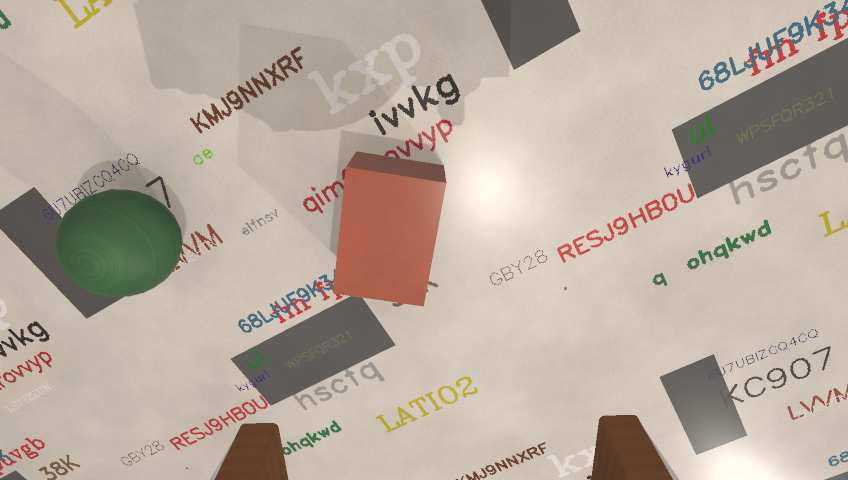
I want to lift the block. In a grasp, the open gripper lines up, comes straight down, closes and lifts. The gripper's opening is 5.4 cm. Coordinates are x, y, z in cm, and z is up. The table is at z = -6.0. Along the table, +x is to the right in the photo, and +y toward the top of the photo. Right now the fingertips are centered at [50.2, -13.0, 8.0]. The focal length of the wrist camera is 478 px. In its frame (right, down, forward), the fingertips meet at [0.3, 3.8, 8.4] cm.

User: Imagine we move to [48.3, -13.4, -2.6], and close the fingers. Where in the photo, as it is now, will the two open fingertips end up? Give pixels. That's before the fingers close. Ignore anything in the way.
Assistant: [313, 249] and [453, 245]

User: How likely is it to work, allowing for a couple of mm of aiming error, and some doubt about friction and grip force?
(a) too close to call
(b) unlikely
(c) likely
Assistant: b
